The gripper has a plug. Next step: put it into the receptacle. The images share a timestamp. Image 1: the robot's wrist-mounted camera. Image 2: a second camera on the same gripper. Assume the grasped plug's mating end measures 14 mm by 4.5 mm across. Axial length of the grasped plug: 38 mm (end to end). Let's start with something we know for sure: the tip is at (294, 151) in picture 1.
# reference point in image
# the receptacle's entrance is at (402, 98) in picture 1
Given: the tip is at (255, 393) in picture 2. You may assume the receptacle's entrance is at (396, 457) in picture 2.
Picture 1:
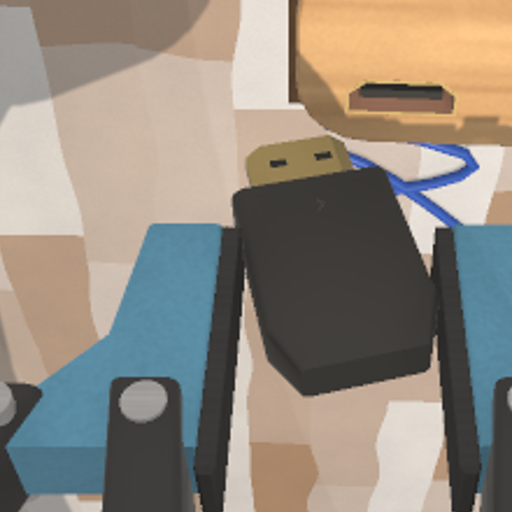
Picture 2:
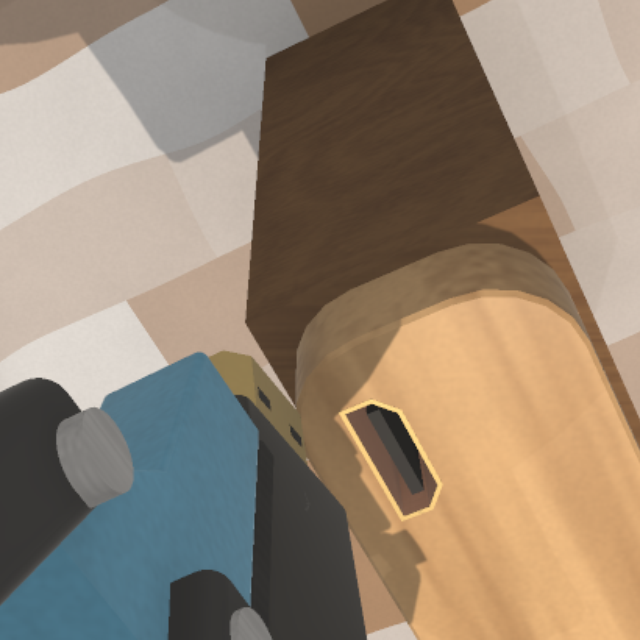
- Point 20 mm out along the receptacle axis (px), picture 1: (409, 201)
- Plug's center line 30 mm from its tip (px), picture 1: (349, 316)
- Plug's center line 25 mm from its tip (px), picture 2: (279, 624)
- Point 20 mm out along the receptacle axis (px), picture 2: (414, 602)
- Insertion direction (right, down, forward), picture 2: [0.00, -0.43, 0.90]
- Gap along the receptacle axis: 1.8 mm
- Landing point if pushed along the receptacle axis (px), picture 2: (256, 382)
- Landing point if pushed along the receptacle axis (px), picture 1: (295, 143)
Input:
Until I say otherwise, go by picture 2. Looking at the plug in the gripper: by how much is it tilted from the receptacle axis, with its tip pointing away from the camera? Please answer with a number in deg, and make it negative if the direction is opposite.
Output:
-13
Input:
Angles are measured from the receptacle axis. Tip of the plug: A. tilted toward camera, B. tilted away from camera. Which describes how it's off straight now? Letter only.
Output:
A
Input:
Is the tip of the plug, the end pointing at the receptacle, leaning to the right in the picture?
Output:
No
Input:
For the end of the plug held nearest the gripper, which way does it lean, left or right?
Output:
right
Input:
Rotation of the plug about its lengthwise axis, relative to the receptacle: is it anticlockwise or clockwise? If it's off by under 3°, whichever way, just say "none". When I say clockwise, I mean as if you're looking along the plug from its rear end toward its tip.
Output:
none
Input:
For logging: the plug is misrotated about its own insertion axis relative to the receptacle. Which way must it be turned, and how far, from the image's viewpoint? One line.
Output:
clockwise 2 degrees
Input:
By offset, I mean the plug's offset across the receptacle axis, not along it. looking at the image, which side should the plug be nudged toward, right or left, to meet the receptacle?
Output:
right
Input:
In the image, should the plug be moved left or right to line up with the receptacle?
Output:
Right
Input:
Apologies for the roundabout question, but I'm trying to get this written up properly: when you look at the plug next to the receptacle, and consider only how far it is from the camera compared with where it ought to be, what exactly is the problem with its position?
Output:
It's too close to the camera
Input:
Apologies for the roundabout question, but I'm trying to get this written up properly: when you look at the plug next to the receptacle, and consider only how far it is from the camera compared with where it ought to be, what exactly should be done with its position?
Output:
Move it farther from the camera
